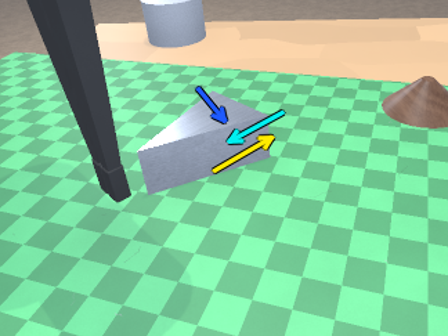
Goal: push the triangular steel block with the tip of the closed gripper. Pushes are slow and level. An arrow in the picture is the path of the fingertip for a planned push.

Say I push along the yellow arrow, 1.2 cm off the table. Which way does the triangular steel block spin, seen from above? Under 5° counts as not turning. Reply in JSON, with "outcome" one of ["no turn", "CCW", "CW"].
{"outcome": "CCW"}
